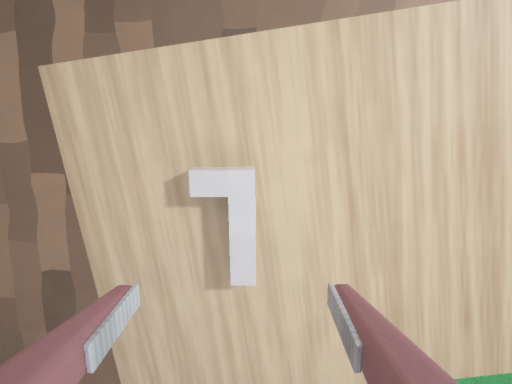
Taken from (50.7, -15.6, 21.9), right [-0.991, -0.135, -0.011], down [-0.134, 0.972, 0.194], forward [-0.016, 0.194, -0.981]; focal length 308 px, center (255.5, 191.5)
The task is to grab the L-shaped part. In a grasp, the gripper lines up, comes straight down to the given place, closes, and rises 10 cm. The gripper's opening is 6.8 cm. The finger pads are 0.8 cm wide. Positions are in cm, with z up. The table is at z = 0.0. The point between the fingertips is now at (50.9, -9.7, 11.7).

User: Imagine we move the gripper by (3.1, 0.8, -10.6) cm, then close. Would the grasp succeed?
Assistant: No
